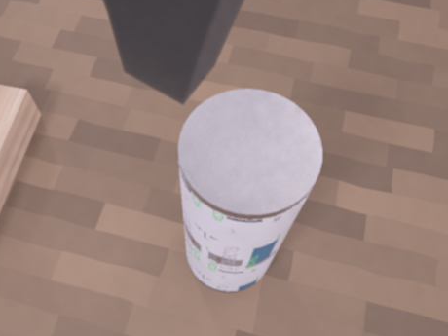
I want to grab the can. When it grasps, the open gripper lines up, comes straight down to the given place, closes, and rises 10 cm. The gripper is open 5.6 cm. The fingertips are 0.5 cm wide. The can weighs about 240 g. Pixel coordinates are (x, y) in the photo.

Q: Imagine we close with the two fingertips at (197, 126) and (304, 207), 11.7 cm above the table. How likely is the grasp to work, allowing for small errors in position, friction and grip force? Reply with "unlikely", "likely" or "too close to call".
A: too close to call
